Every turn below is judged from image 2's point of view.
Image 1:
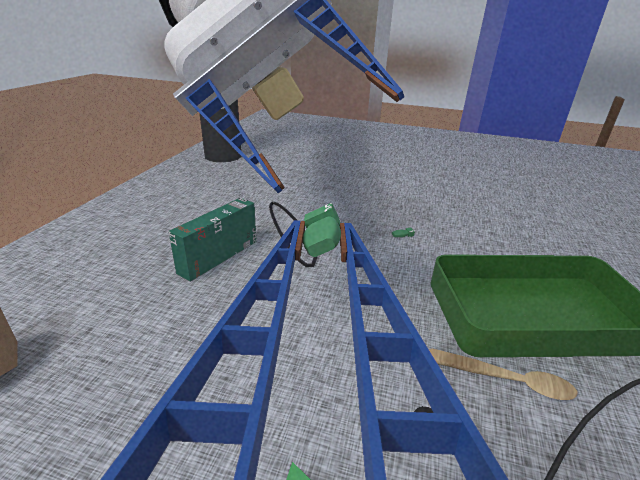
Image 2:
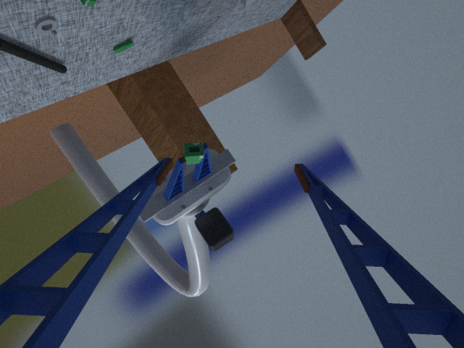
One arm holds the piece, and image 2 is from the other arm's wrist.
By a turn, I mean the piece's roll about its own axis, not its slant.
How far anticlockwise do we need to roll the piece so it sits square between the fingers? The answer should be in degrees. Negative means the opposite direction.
28

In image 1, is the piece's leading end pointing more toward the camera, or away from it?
away

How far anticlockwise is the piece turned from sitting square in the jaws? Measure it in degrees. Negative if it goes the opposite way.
-28
